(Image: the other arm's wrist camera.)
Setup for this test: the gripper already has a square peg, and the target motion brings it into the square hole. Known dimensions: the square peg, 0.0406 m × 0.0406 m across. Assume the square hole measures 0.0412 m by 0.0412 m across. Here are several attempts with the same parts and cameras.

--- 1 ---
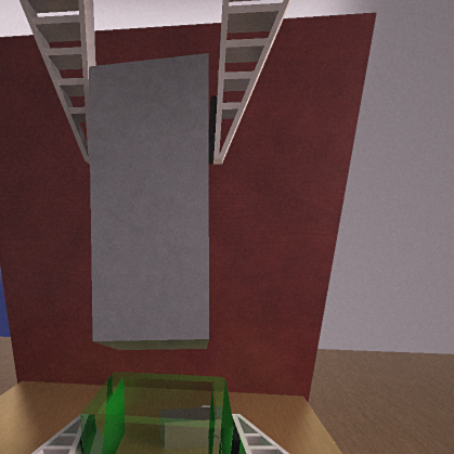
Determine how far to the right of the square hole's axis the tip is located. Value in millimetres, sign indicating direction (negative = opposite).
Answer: -2.5

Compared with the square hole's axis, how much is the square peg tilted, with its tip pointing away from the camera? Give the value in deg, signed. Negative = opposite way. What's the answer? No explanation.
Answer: -19

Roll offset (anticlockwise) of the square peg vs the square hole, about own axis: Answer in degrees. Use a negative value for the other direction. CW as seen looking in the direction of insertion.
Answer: 0

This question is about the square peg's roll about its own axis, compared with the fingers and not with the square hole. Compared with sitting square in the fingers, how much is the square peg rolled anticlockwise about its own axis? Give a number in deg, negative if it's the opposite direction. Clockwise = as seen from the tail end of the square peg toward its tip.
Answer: -1
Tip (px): (157, 345)
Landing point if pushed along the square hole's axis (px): (156, 389)

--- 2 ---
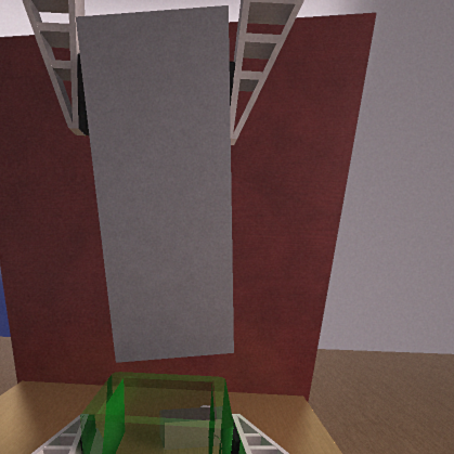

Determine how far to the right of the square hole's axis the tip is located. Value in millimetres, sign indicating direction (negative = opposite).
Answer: 3.2

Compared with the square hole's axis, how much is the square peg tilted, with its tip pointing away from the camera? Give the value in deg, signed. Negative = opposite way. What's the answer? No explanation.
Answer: -4

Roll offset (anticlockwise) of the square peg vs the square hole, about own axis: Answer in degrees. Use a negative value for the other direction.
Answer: 8

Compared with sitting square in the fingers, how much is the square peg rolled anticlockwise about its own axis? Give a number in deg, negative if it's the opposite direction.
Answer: 5
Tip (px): (171, 347)
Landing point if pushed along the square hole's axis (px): (170, 391)

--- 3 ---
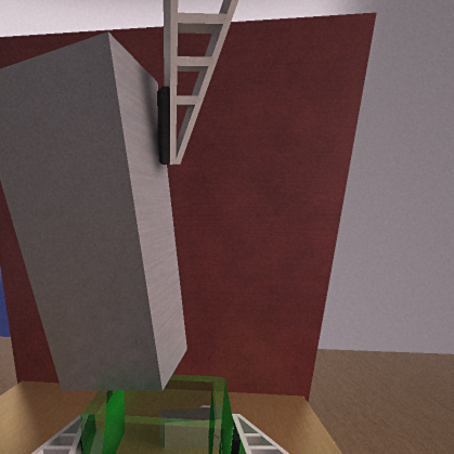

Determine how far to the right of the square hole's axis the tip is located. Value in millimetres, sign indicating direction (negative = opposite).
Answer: -13.7

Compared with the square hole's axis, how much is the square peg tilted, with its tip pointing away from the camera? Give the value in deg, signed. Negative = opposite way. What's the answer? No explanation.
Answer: 4

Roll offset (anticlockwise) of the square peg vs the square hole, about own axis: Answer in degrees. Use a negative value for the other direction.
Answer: -10

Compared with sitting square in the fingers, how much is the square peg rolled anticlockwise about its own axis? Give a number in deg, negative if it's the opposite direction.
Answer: -26
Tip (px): (129, 368)
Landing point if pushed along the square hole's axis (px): (129, 388)

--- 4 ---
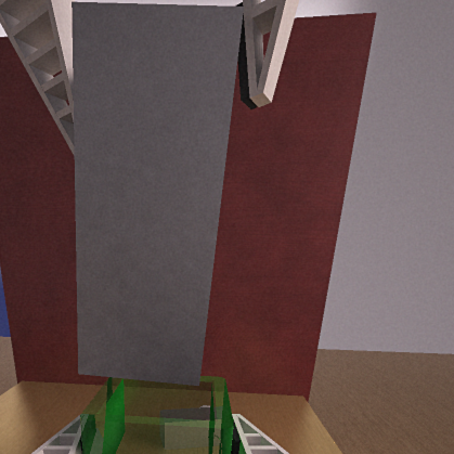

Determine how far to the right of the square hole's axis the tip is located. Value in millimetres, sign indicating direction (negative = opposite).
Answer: -6.5

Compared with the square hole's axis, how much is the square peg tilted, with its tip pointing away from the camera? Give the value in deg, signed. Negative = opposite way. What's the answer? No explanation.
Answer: 0

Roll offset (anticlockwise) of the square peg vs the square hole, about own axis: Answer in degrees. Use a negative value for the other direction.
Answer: 1

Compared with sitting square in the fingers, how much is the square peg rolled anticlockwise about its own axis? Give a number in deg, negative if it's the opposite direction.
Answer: 24
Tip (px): (146, 362)
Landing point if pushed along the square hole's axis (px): (146, 397)

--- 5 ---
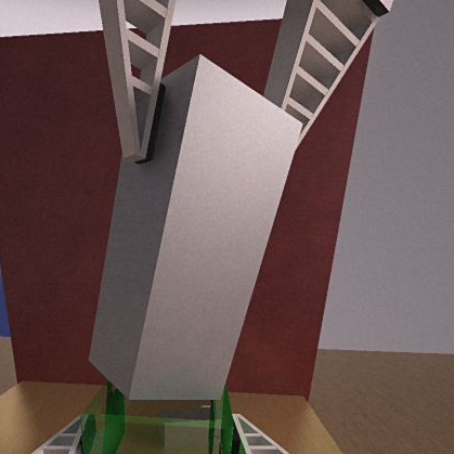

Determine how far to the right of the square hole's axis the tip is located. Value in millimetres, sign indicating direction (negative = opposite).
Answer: -4.3

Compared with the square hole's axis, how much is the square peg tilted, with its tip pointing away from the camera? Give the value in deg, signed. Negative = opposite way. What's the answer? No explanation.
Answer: -2

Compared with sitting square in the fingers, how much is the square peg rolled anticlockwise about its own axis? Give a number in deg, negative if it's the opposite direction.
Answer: 0
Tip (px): (152, 379)
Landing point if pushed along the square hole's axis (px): (152, 392)

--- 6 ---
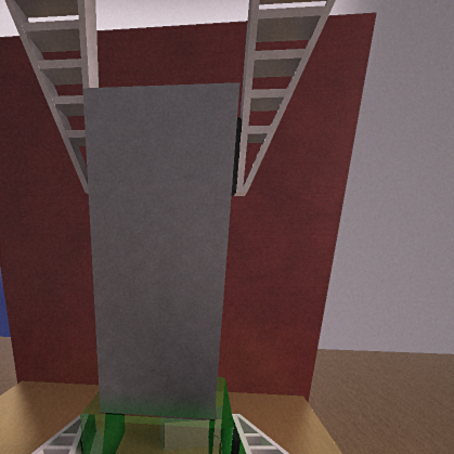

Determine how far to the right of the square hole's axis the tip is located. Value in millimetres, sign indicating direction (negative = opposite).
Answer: 0.0

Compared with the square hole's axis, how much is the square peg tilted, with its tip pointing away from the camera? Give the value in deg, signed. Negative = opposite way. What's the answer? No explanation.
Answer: 0

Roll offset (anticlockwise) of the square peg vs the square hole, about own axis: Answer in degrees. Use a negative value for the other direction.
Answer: 0

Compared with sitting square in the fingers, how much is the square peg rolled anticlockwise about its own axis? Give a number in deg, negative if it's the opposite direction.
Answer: 0
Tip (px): (162, 394)
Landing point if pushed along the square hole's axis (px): (162, 394)

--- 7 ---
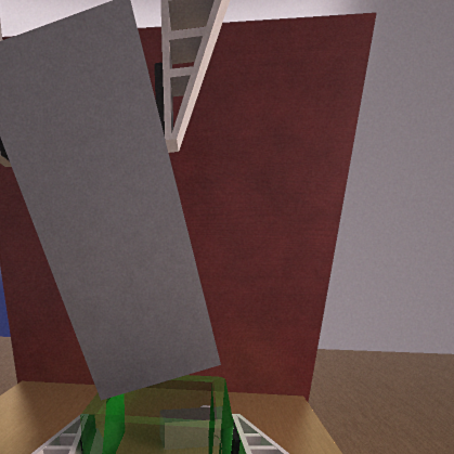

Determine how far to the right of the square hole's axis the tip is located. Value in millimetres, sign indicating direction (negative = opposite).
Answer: -1.9

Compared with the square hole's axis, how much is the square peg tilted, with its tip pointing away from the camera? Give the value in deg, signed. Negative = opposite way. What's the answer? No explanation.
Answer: -1

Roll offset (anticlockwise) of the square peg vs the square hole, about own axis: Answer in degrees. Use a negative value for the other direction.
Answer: 9

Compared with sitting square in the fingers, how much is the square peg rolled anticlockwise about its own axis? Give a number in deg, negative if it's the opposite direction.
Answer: 9
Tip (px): (158, 366)
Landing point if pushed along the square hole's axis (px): (157, 399)

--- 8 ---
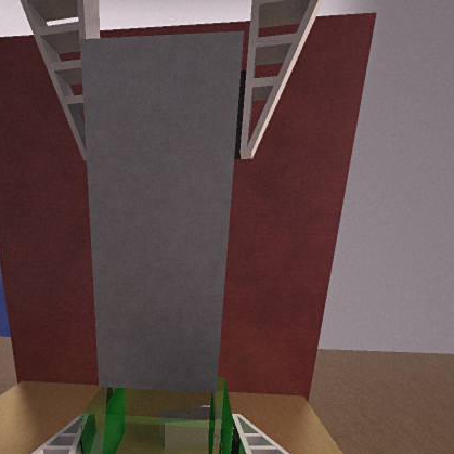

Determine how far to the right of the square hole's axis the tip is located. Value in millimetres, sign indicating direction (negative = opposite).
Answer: 0.0

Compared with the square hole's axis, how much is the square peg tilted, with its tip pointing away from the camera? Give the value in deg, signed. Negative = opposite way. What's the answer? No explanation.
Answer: 0

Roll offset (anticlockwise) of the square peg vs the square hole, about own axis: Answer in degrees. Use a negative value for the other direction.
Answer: 0

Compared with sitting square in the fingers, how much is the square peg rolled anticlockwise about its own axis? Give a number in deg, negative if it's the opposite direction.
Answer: 8
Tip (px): (162, 371)
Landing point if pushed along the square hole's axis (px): (162, 394)
